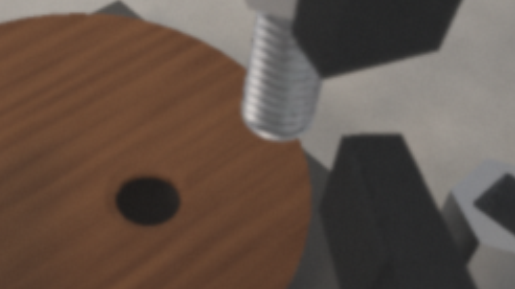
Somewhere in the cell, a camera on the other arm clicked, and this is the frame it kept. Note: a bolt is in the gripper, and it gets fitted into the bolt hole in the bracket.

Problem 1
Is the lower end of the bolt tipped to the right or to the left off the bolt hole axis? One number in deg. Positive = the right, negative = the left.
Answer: -0.3

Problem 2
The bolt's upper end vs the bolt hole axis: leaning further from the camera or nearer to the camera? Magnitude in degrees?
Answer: 0.0 degrees

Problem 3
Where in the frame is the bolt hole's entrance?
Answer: (148, 194)

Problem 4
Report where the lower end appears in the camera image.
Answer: (276, 115)

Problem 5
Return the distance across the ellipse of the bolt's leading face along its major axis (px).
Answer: 71 px

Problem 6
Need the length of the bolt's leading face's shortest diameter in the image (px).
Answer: 51 px

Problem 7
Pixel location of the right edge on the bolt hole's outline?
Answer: (181, 198)

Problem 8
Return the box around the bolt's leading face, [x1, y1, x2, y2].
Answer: [241, 90, 312, 142]

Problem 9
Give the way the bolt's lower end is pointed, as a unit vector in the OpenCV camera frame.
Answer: [-0.01, 0.69, 0.72]

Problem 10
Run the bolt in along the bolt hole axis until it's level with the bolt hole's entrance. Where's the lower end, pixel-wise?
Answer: (260, 199)
